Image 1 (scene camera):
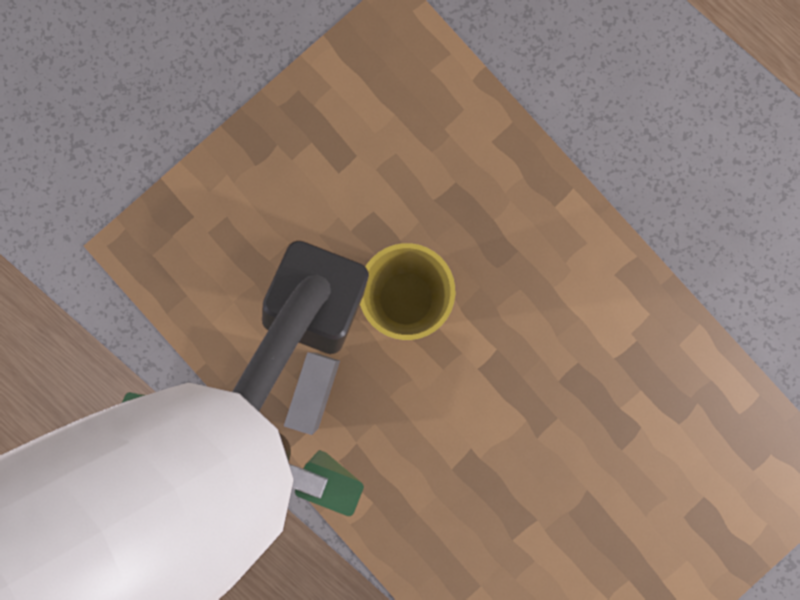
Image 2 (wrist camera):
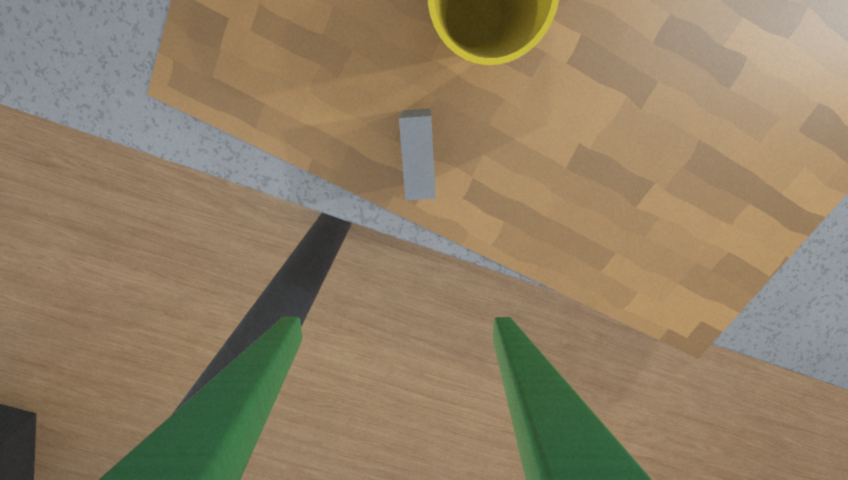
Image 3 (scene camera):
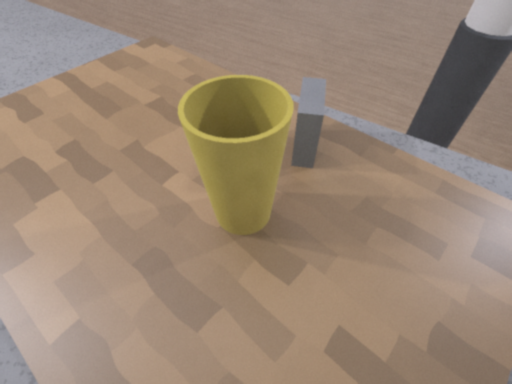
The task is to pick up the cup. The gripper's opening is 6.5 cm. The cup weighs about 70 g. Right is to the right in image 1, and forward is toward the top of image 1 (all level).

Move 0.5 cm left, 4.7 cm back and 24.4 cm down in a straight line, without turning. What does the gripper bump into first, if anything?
Nothing
